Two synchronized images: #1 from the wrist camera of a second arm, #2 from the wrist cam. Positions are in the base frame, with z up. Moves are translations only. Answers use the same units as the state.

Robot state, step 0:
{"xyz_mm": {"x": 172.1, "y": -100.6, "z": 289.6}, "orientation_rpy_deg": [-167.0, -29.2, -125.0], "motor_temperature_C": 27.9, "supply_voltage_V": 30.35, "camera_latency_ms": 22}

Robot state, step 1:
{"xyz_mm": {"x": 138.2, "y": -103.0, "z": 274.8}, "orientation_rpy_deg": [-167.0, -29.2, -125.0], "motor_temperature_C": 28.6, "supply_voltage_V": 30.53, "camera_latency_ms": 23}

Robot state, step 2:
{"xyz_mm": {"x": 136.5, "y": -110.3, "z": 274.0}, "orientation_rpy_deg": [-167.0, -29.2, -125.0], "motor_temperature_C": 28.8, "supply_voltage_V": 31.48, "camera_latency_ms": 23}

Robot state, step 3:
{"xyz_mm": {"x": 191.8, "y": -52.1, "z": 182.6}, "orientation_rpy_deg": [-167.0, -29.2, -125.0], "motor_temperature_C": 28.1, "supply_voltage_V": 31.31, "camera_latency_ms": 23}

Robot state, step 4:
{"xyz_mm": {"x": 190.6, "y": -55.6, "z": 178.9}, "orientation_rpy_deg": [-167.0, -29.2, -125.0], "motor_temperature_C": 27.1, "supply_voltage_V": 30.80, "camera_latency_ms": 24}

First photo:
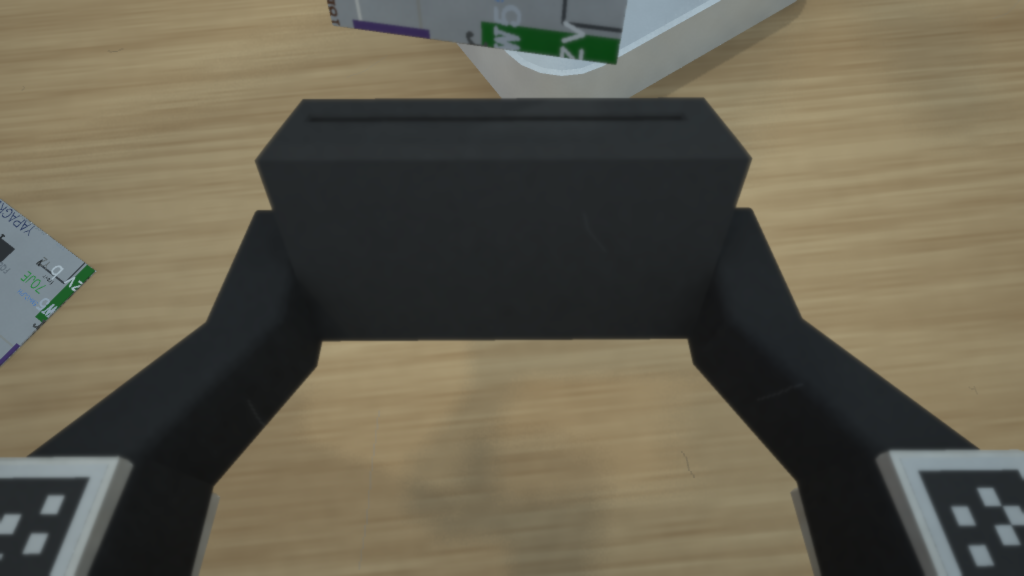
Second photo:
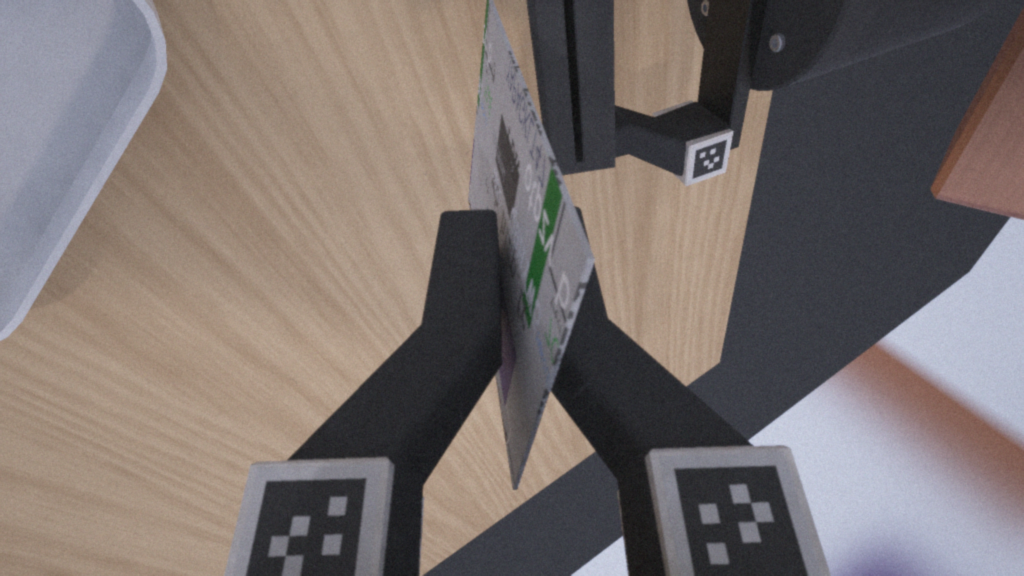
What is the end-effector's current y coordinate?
-55.6 mm

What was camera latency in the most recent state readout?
24 ms

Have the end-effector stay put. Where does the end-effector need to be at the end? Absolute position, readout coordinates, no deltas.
{"x": 190.6, "y": -55.6, "z": 178.9}
